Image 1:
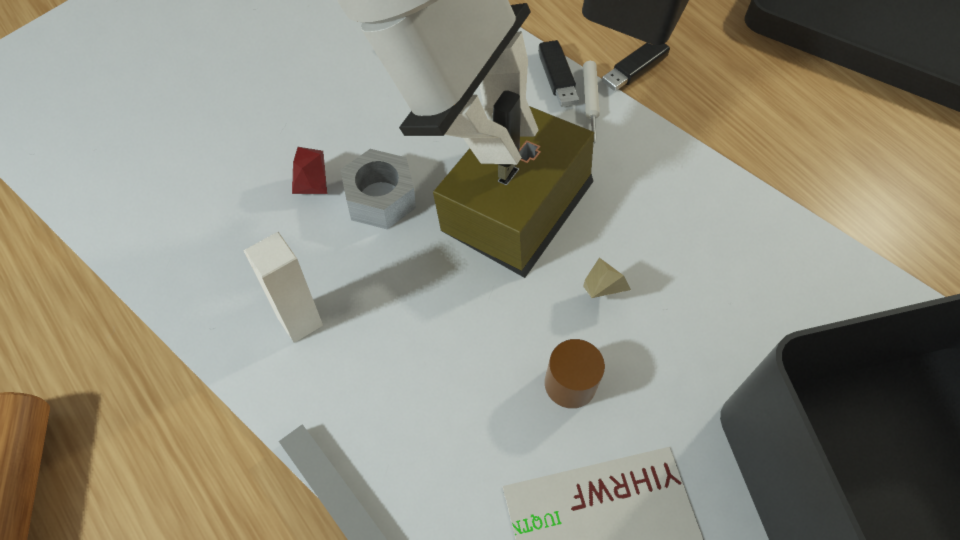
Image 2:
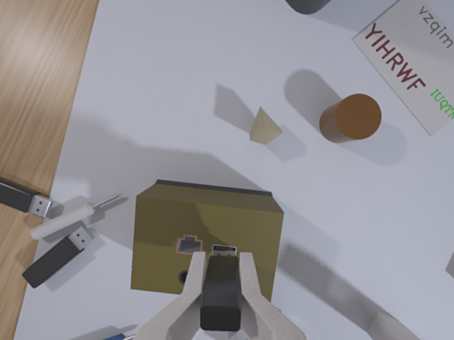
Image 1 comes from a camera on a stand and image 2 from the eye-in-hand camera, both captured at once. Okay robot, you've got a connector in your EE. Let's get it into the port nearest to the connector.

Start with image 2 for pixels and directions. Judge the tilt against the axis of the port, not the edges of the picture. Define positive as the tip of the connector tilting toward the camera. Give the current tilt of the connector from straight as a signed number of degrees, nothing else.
-3

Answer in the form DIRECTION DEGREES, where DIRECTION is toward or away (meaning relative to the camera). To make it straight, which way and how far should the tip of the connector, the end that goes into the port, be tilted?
toward 3

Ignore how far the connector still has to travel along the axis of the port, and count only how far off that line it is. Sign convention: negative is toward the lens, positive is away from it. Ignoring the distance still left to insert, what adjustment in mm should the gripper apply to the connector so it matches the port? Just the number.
-1.0

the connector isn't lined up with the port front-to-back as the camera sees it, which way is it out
back, away from the camera

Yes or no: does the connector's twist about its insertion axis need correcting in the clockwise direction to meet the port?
Yes

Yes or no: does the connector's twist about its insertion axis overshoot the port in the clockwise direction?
No

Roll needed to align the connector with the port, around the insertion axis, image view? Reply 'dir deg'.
cw 6
